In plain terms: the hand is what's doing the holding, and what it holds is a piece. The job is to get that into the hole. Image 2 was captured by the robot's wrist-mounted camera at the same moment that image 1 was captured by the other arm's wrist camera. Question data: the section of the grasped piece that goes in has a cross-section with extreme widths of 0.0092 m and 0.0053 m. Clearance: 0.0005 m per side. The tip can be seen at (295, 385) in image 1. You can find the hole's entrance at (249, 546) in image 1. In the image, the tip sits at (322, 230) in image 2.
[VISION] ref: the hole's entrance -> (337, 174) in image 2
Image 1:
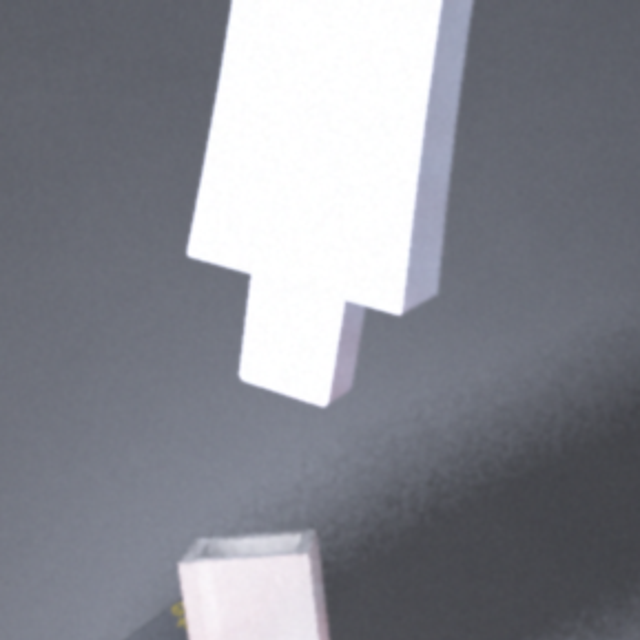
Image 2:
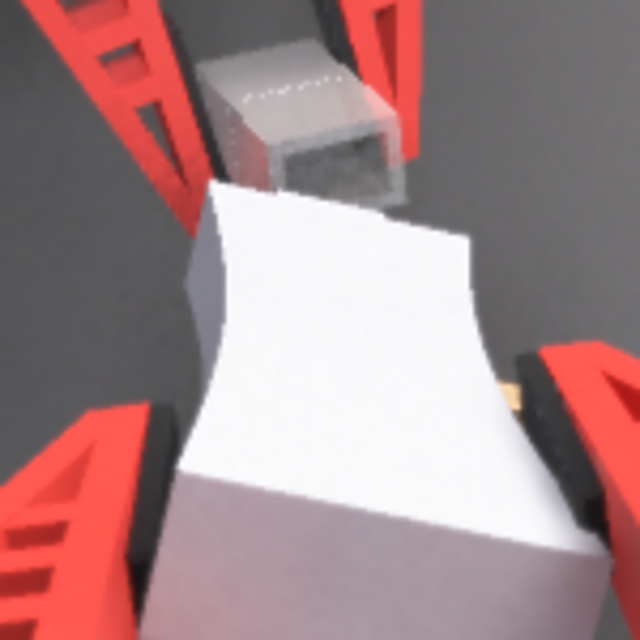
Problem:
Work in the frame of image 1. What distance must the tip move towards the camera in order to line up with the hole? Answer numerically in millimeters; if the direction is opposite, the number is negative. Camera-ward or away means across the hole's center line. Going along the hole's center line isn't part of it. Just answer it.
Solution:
-3.9
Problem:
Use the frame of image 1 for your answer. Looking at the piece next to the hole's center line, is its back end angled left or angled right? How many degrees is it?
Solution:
14 deg right
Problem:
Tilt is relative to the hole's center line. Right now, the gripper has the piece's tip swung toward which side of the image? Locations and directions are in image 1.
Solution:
Left
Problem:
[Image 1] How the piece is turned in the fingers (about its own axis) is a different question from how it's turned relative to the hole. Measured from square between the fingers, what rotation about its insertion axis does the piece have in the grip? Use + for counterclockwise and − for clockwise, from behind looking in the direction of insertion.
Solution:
-21°
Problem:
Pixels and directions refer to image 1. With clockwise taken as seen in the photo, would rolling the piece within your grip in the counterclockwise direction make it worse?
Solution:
No
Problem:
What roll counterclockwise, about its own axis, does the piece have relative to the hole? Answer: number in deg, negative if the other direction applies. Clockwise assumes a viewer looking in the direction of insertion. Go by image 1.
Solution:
-21
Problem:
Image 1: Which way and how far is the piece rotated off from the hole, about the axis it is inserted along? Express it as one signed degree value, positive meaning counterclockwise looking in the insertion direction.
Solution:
-21°
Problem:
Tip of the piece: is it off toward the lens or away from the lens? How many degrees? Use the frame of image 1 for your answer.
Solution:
Away from the lens, 15°
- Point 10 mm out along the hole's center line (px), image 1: (237, 451)
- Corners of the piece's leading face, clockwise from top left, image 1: (242, 379), (268, 366), (347, 391), (324, 406)
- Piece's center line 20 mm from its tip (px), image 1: (327, 169)
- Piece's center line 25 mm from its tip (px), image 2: (333, 308)
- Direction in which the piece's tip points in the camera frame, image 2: [-0.05, -0.20, 0.98]
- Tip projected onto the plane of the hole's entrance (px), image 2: (263, 162)
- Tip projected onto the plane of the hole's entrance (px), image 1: (314, 548)
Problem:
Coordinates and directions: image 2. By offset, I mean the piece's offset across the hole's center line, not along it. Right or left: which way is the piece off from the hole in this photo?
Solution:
It's off to the left.
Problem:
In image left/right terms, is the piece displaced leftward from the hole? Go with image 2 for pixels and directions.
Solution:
Yes
